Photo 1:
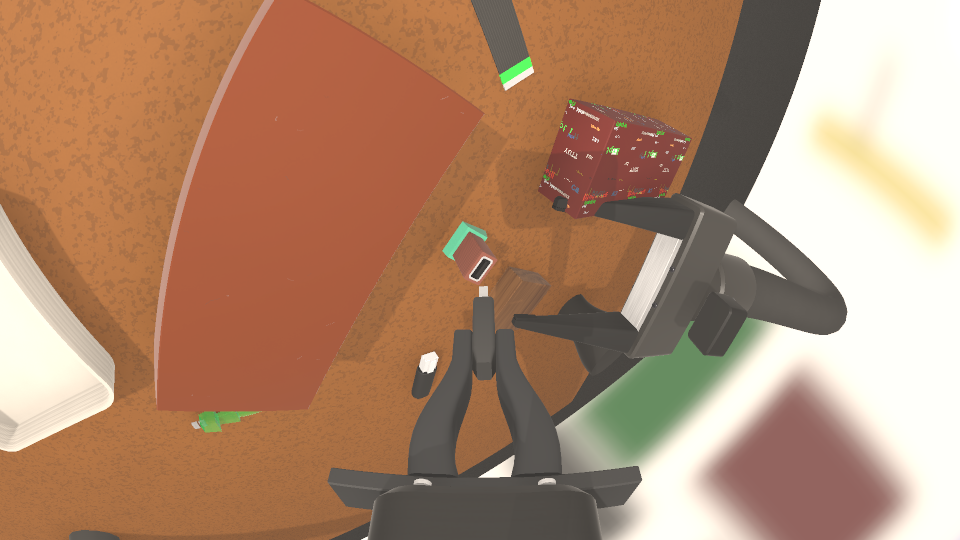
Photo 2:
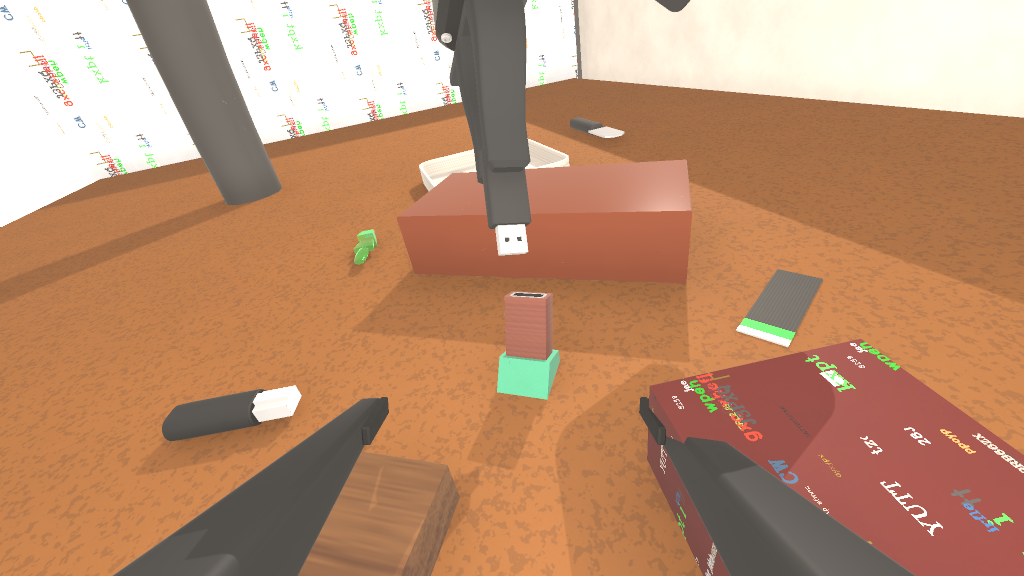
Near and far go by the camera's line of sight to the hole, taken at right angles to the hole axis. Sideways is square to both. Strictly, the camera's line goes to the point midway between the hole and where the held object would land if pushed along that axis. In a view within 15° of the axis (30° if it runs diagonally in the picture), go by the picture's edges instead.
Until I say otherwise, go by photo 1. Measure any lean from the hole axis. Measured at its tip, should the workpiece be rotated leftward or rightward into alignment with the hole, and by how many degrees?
Leftward, 16°

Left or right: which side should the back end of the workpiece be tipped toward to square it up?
Right

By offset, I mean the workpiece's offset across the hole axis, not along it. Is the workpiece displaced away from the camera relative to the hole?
Yes

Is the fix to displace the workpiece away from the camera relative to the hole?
No

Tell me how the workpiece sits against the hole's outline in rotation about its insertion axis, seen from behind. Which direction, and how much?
Counterclockwise, 38 degrees

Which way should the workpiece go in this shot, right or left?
It should go right.

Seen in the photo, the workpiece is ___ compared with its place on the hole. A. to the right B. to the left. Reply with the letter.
B
